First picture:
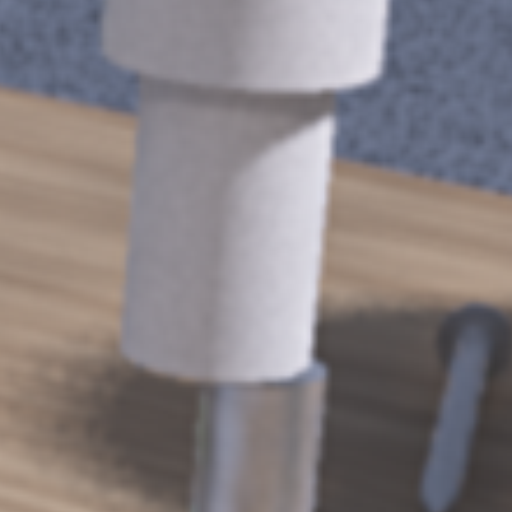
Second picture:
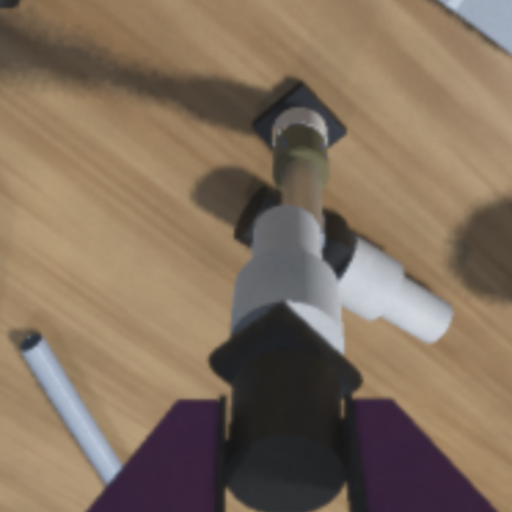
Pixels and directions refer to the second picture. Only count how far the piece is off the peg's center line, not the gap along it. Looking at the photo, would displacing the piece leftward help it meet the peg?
No
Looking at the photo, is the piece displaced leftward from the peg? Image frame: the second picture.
Yes
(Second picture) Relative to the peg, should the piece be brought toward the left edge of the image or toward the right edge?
It should be brought toward the right edge.
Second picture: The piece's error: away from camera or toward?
Toward the camera.
